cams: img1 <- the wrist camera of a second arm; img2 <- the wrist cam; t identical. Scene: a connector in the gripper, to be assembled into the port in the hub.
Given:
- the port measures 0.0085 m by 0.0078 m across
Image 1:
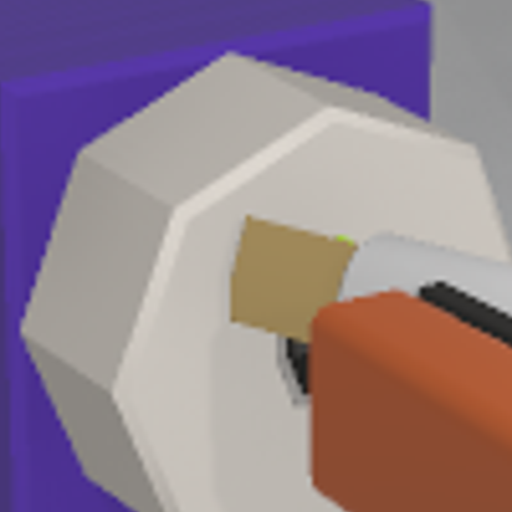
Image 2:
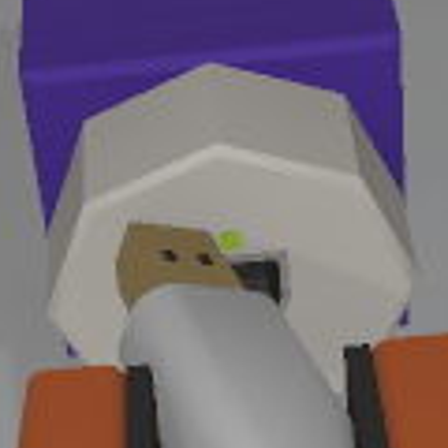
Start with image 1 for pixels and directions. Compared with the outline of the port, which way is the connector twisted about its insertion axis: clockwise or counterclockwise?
It's twisted clockwise.
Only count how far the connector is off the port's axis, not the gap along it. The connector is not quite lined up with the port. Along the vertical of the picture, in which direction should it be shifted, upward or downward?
Downward
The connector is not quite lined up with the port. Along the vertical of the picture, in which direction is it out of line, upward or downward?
Upward
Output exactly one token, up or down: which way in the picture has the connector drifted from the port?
up
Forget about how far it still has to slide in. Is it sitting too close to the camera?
Yes
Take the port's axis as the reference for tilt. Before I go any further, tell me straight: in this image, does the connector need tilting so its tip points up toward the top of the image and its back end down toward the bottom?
Yes
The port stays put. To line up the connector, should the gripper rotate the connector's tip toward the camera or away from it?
Rotate the tip 12° away from the camera.
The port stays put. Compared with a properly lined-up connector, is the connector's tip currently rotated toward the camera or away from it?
The tip is rotated 12° toward the camera.
